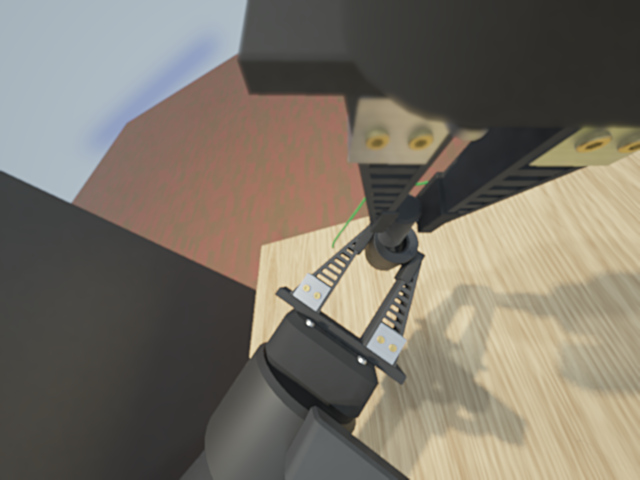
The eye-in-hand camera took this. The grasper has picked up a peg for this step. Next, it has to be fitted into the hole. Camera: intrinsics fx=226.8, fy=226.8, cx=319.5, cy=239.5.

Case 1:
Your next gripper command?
Tilt the peg's back end 8 degrees right, pivoting on its tip. Move the peg 6.9 mm right. Then push it straight in.
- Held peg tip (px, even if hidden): [389, 236]
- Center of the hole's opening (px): [396, 241]
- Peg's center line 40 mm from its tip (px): [405, 207]
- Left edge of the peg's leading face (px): [380, 236]
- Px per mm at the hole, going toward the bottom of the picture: 1.6
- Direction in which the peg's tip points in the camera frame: [0.14, 0.27, 0.95]
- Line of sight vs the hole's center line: 24 degrees
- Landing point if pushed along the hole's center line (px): [385, 240]
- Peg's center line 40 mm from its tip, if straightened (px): [419, 206]
